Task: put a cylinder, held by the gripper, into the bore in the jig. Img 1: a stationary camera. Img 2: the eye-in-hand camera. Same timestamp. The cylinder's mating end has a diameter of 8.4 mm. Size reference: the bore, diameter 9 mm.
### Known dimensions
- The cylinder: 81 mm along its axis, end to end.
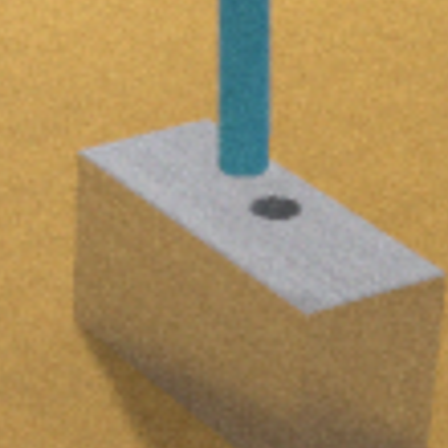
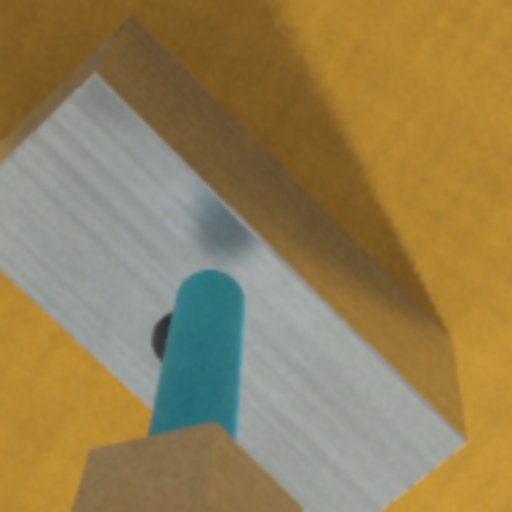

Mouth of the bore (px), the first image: (275, 208)
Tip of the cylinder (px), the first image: (243, 165)
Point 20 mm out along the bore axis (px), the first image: (283, 99)
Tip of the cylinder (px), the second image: (210, 303)
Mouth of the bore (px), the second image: (185, 341)
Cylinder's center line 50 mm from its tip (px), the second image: (186, 480)
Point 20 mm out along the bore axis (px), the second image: (168, 410)
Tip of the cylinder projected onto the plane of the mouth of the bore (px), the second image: (218, 265)
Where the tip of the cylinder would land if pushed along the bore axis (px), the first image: (239, 232)

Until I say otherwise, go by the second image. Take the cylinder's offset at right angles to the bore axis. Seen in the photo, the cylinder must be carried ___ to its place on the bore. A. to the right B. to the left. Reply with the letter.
B

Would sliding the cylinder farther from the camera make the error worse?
No

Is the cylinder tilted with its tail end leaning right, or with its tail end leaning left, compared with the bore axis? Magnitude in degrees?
Right, 1°

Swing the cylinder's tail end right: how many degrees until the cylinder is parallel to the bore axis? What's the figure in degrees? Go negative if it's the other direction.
-1

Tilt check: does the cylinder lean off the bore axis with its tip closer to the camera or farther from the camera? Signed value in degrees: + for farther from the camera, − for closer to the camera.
5

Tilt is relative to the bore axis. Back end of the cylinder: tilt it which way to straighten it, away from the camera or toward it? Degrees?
Away from the camera, 5°
